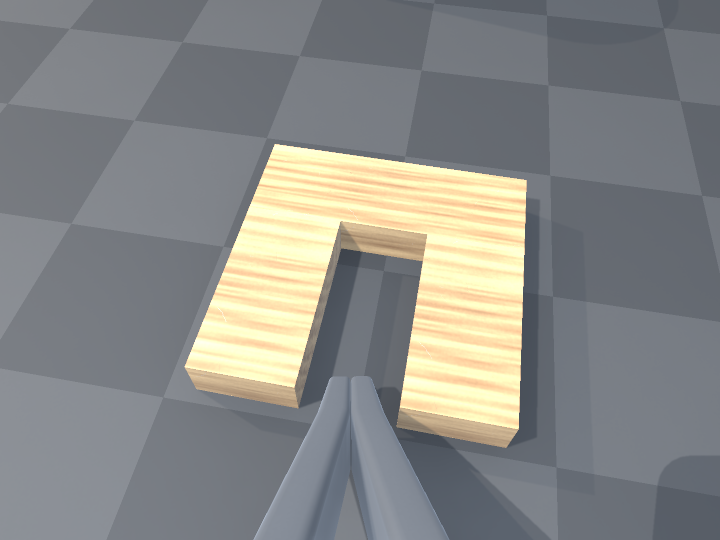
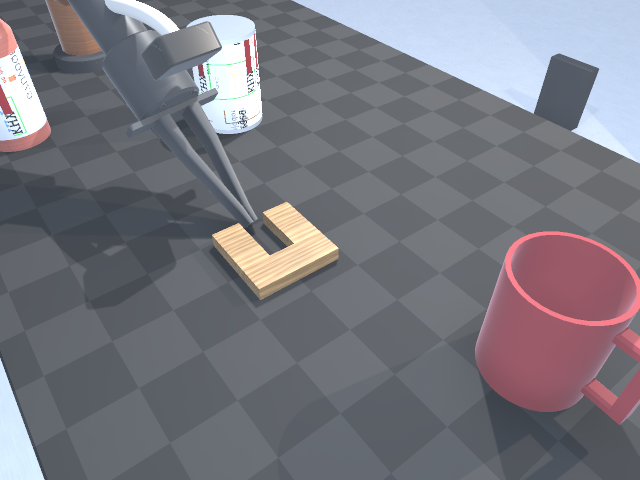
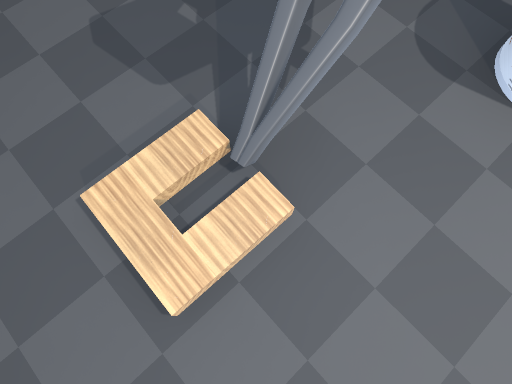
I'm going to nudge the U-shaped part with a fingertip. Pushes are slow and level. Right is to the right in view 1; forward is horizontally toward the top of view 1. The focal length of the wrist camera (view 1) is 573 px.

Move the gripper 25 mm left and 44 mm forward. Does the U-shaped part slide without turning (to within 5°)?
No.
